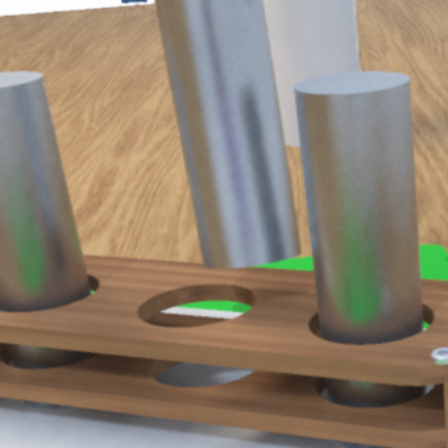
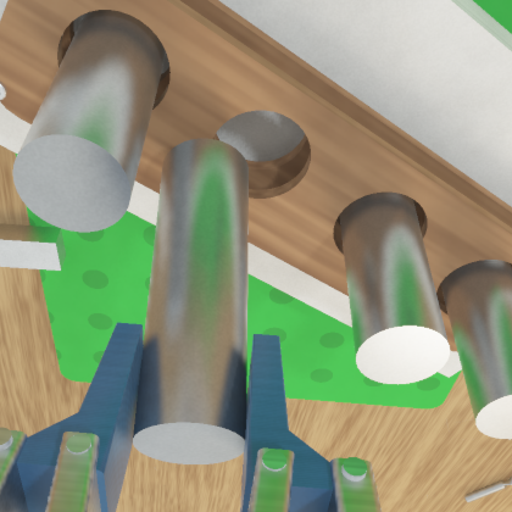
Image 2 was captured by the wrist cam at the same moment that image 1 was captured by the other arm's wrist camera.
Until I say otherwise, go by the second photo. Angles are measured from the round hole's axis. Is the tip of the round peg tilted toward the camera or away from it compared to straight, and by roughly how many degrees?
Toward the camera, 10°
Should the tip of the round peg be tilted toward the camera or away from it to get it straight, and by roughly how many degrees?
Away from the camera, 10°
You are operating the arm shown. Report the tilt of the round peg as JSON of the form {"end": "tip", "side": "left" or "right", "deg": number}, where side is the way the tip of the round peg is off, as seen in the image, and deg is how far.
{"end": "tip", "side": "left", "deg": 2}
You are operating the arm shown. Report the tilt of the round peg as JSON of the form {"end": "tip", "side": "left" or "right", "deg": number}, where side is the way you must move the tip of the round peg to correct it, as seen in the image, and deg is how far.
{"end": "tip", "side": "right", "deg": 2}
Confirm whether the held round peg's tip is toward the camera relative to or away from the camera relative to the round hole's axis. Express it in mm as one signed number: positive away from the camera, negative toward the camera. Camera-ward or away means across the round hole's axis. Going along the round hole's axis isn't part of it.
-0.5
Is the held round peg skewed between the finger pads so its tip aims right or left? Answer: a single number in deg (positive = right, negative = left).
-3
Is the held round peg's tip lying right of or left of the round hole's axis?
left
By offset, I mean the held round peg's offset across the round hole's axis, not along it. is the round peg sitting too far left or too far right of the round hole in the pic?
too far left
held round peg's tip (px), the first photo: (252, 258)
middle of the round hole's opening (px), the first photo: (197, 304)
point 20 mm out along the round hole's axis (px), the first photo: (184, 231)
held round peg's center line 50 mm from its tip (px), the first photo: (218, 55)
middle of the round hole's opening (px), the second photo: (260, 157)
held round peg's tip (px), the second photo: (205, 172)
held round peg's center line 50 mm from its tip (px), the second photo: (197, 309)
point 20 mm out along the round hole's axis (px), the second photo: (259, 195)
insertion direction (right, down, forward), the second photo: [0.04, -0.74, 0.67]
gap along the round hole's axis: 11.0 mm
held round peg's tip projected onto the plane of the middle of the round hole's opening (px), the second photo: (208, 151)
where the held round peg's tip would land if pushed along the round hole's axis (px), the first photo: (258, 298)
